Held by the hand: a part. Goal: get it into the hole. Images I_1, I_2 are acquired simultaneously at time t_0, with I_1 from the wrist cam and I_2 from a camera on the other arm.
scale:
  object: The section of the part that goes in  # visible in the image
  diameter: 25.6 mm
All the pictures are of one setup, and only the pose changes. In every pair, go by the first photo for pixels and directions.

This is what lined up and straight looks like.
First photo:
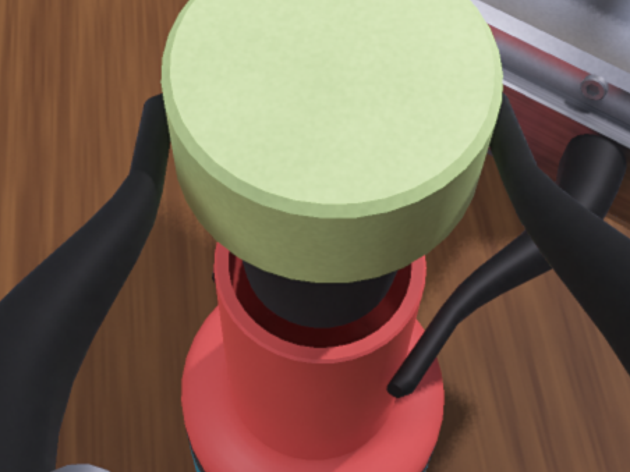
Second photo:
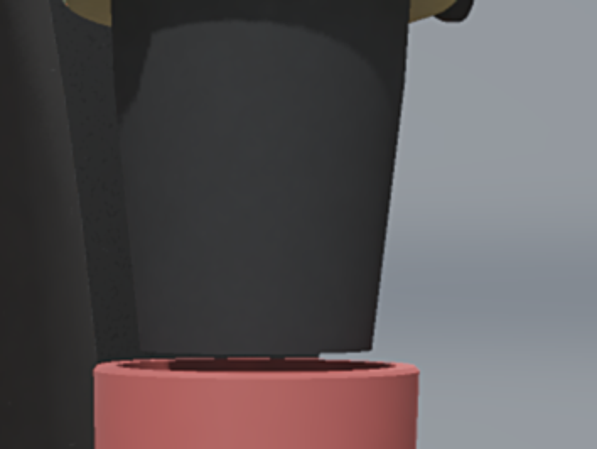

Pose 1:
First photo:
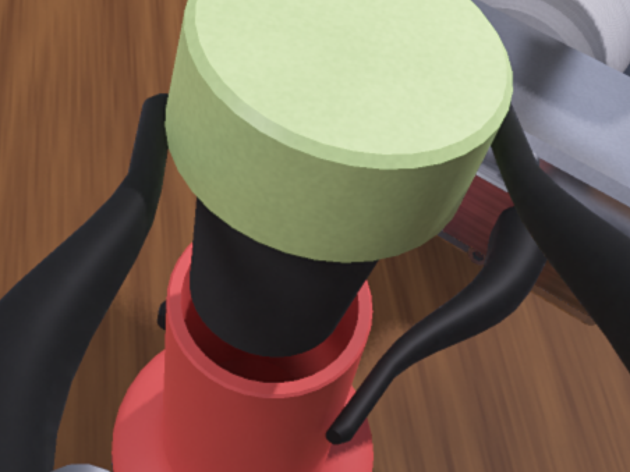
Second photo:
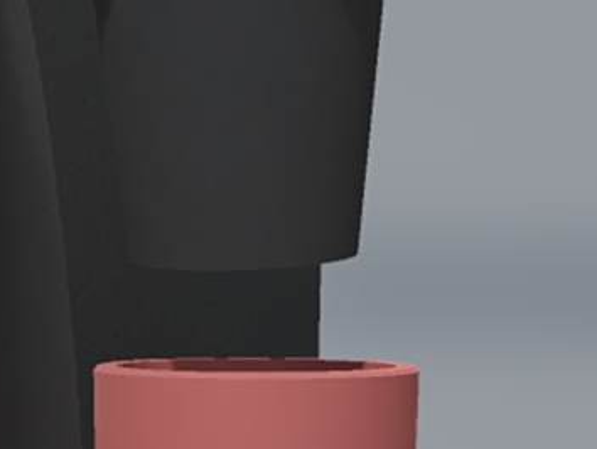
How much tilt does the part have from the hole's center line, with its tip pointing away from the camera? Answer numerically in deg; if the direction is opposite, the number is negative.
-6
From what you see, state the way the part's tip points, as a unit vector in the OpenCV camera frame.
[-0.20, 0.70, 0.69]

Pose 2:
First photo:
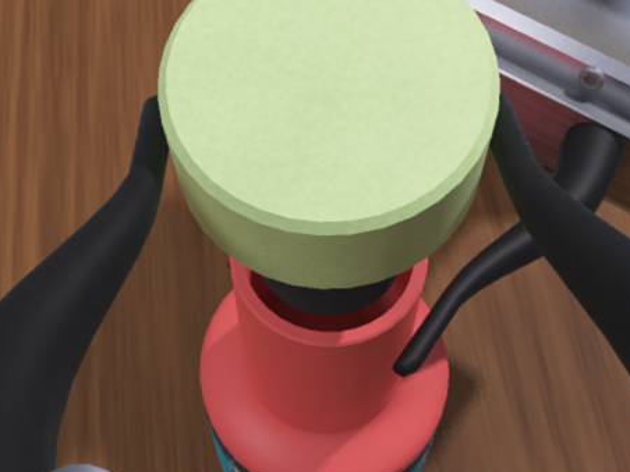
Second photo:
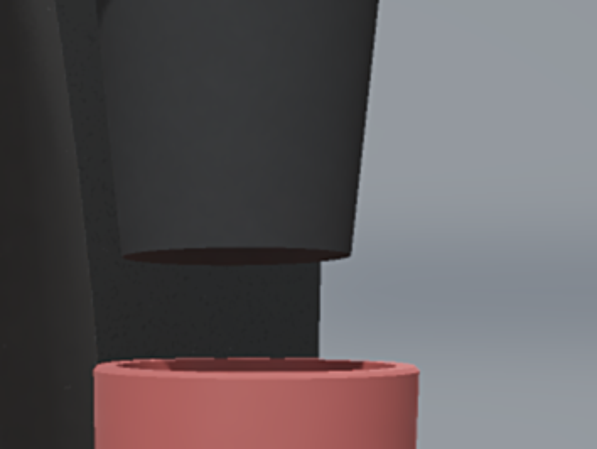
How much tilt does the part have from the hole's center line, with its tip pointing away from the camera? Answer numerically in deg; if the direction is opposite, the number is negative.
2
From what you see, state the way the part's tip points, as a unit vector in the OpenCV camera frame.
[0.05, 0.50, 0.87]

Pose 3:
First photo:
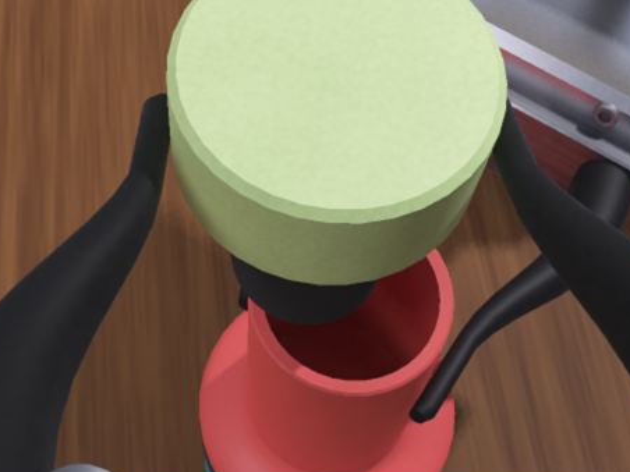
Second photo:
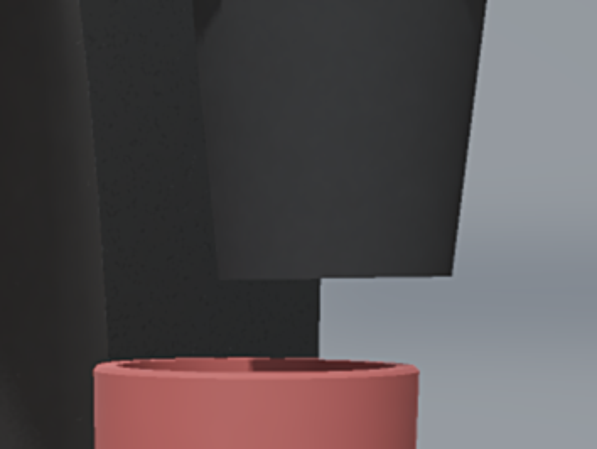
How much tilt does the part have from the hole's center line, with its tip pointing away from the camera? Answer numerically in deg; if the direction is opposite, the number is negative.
-1
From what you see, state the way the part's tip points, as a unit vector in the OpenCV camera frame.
[-0.04, 0.54, 0.84]
